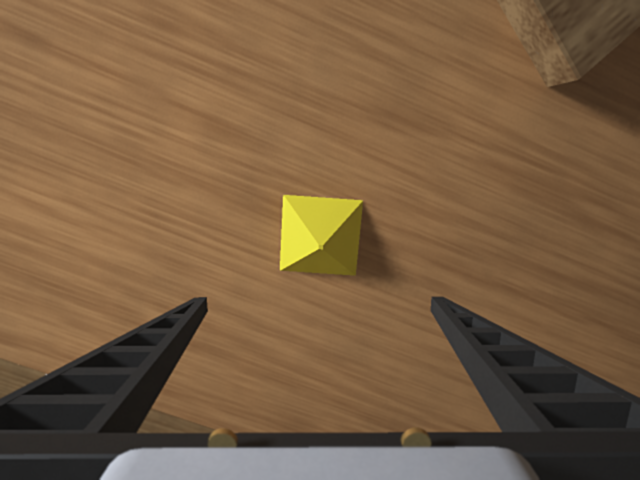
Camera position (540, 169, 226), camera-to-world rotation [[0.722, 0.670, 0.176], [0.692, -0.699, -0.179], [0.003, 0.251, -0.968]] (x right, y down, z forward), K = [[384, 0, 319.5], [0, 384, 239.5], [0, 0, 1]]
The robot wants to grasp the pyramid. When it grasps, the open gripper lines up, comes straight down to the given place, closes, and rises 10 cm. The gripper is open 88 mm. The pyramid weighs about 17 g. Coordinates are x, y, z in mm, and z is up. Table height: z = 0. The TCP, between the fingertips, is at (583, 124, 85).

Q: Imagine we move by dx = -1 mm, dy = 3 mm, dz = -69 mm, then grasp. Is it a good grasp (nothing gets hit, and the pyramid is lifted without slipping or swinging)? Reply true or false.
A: false

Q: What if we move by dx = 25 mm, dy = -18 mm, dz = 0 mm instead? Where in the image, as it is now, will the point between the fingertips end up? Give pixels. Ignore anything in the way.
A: (333, 372)

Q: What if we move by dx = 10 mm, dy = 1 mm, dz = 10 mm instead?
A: (341, 330)
